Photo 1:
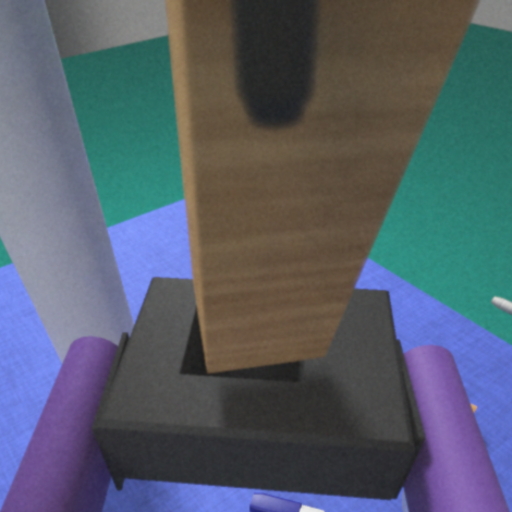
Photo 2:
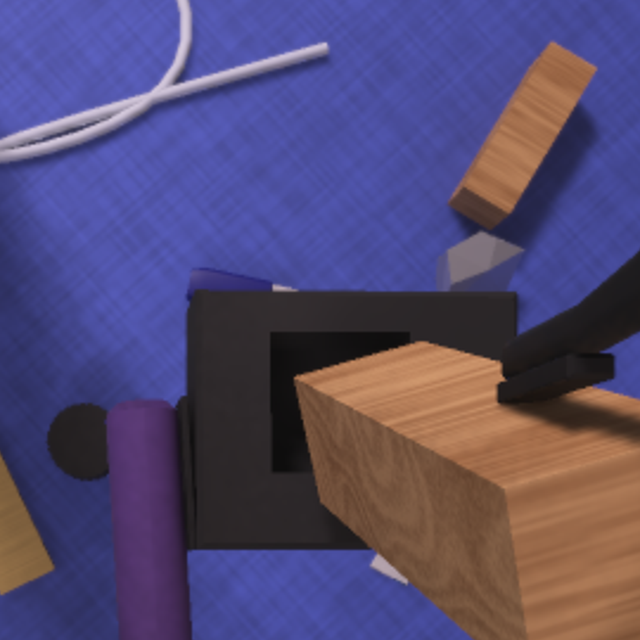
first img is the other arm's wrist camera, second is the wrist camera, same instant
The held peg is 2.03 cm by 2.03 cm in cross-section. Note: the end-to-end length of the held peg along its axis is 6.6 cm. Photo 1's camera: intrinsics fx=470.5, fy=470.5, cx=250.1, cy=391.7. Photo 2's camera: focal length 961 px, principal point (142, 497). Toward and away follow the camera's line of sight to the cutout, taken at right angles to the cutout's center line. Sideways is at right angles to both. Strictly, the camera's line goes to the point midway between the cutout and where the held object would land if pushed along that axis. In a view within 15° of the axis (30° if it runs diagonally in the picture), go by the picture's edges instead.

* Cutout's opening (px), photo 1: (246, 335)
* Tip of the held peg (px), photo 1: (256, 314)
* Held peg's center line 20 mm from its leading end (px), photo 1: (265, 236)
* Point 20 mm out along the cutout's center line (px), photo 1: (246, 247)
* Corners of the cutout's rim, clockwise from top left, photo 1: (198, 296), (305, 302), (303, 382), (178, 374)
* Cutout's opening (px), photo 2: (340, 402)
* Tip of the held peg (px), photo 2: (370, 422)
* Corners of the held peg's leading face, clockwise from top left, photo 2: (293, 377), (421, 341), (443, 466), (320, 501)
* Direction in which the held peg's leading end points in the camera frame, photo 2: [-0.12, -0.26, 0.96]
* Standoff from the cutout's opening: 9.5 mm
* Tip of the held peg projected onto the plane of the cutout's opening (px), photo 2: (354, 429)
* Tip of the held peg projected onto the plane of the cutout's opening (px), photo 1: (255, 352)
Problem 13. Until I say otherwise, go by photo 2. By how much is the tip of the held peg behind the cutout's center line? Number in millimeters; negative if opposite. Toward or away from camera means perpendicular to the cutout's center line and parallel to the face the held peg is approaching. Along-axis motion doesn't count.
0.1
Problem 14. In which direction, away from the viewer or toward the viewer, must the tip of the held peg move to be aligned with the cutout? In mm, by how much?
0.1 mm toward
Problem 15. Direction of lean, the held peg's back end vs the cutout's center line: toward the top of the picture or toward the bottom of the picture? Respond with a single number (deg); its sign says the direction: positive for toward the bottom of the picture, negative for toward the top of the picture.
17.5
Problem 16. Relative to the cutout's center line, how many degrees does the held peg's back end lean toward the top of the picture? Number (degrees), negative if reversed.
-17.5
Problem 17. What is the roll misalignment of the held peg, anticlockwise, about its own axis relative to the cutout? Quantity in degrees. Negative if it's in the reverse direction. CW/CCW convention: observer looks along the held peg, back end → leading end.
15.9
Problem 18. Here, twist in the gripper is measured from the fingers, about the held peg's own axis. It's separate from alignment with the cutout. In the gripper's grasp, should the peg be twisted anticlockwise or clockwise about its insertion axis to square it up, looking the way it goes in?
Clockwise
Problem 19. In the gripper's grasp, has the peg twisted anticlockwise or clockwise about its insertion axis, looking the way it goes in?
Anticlockwise
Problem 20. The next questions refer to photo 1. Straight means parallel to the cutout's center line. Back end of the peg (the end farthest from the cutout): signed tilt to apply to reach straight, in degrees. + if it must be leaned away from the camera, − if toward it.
17.5°
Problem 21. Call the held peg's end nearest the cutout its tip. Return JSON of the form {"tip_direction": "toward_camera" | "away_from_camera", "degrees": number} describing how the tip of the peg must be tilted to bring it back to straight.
{"tip_direction": "toward_camera", "degrees": 17.5}
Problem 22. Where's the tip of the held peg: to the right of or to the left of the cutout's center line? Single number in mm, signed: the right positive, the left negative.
1.7
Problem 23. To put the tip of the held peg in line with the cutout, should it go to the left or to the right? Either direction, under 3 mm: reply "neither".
neither
